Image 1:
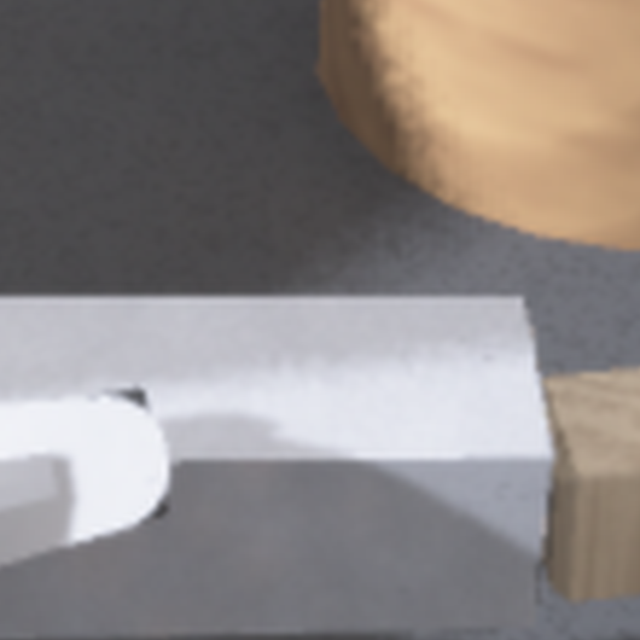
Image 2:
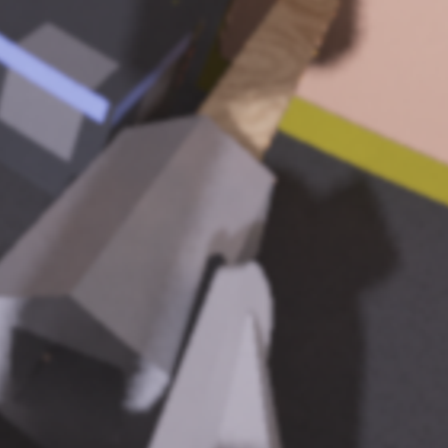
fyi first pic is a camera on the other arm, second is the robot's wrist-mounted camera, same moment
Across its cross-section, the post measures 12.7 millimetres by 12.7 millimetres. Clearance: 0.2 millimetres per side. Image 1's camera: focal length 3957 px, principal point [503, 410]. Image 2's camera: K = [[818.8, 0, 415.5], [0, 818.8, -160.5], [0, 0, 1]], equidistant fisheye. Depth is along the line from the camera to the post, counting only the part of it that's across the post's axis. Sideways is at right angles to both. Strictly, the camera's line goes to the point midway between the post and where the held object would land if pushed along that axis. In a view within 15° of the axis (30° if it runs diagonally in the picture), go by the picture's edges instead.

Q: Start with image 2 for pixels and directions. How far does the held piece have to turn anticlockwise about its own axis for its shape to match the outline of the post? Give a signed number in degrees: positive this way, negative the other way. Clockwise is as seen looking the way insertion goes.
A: -11.0

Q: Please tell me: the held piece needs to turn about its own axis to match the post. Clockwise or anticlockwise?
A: Clockwise

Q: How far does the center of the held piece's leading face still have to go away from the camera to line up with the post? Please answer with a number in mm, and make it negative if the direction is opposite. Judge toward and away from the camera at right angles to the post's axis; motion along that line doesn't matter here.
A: 1.9

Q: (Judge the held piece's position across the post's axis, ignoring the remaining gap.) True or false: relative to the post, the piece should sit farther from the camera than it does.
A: True

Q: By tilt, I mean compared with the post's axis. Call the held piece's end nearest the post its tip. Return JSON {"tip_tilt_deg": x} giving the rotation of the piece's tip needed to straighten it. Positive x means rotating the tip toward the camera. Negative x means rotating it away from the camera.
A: {"tip_tilt_deg": 6.3}

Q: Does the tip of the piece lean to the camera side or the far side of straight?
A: It leans to the far side, by 6.3°.
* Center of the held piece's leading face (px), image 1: [507, 467]
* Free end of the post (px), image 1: [538, 491]
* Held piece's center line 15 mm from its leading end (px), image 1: [311, 469]
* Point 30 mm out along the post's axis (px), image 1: [142, 530]
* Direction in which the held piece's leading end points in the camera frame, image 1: [0.97, -0.01, 0.25]
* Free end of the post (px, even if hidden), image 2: [197, 192]
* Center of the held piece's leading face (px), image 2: [191, 189]
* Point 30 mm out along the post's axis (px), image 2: [125, 313]
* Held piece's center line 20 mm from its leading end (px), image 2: [148, 256]
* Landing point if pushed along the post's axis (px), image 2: [196, 182]
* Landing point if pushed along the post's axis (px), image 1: [537, 464]
